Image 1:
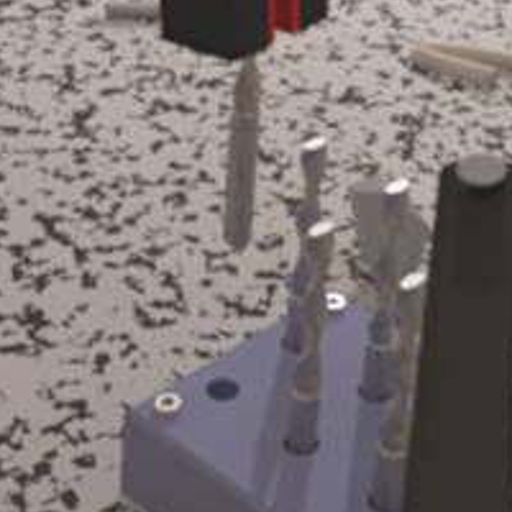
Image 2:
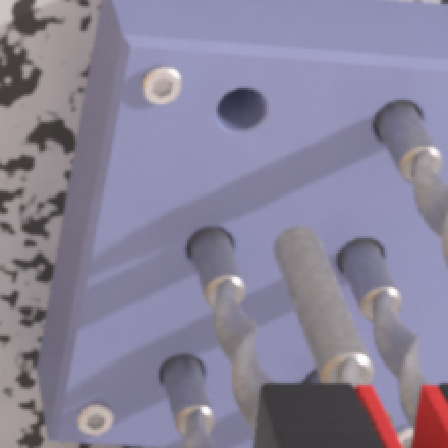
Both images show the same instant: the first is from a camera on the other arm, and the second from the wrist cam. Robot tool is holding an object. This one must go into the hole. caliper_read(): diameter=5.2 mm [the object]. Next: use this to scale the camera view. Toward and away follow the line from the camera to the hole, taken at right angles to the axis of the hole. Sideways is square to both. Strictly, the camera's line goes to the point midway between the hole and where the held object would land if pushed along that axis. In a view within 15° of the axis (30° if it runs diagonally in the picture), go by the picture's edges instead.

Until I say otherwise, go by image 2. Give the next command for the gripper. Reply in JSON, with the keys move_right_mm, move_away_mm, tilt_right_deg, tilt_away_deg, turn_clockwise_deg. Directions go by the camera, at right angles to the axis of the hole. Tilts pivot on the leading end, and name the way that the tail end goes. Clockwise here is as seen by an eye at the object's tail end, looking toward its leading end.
{"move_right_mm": -0.2, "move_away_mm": -0.6, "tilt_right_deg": 0, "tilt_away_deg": 0, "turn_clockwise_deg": 0}
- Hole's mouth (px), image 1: [222, 389]
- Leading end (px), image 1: [236, 240]
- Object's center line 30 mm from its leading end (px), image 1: [247, 87]
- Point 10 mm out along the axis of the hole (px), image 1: [225, 343]
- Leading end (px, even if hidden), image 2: [295, 244]
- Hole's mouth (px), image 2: [241, 110]
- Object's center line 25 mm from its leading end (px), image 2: [345, 370]
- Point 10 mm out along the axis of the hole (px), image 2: [256, 148]
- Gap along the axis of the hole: 31.8 mm
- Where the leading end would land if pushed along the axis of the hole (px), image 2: [244, 114]
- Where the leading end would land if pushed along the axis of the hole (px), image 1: [226, 389]
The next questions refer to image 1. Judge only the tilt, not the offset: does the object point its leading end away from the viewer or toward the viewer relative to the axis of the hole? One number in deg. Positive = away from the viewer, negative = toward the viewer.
0
